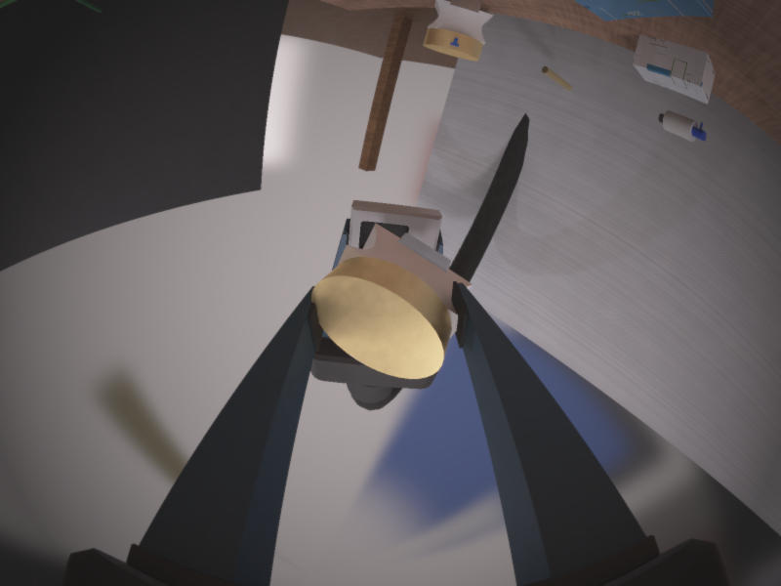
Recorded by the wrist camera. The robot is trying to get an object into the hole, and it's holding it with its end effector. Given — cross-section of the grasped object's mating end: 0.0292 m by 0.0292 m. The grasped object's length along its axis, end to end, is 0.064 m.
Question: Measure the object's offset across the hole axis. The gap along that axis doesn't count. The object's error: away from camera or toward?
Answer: Away from the camera.

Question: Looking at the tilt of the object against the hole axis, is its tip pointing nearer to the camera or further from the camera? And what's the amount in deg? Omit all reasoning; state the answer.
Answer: 4 deg further

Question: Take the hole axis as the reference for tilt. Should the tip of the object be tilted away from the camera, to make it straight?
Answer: No

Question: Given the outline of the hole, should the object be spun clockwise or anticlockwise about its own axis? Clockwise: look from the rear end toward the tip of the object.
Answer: Anticlockwise

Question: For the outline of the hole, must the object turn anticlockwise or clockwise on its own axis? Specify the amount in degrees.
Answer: 20 deg anticlockwise

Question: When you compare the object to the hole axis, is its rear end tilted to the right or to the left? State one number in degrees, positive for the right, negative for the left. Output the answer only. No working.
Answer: -19

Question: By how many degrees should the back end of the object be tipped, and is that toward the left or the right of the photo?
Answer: 19°, toward the right.

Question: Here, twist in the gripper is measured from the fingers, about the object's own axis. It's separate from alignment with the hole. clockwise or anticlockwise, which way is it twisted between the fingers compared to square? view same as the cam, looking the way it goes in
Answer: clockwise

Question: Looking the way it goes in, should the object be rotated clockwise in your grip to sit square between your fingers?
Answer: No

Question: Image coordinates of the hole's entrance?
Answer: [382, 245]

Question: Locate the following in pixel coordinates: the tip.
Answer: [416, 265]

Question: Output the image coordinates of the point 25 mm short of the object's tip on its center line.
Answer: [403, 285]

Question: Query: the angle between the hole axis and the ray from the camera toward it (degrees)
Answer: 23

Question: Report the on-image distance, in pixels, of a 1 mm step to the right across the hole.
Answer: 1.6

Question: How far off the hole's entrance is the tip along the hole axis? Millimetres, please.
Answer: 28.9 mm

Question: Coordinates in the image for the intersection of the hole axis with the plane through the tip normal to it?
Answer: [382, 265]

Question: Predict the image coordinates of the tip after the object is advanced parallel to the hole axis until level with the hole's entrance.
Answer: [412, 245]

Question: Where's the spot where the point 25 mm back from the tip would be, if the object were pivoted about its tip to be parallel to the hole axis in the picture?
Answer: [420, 289]
